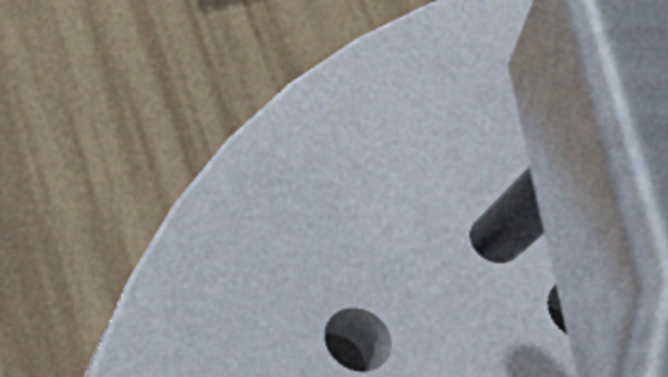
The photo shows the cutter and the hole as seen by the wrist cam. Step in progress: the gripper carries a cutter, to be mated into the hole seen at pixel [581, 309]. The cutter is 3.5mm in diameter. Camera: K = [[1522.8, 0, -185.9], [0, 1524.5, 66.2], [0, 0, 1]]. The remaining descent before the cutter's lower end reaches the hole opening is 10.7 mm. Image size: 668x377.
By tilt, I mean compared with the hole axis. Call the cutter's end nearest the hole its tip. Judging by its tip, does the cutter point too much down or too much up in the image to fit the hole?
up

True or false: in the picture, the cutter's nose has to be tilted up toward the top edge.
False

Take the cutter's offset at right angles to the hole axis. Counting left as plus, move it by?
-10 mm

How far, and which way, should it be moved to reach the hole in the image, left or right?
10 mm right

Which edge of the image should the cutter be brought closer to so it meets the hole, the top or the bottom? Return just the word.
bottom

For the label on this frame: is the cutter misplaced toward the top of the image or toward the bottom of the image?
Top

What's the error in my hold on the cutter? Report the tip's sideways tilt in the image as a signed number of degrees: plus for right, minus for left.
2°

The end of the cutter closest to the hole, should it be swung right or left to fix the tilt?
It should be swung left.
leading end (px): [494, 240]
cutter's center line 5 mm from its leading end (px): [520, 215]
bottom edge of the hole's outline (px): [588, 341]
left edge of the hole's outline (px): [548, 309]
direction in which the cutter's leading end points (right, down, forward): [0.07, 0.42, 0.91]
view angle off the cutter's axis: 26°
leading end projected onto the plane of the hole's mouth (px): [441, 290]
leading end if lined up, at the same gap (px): [648, 260]
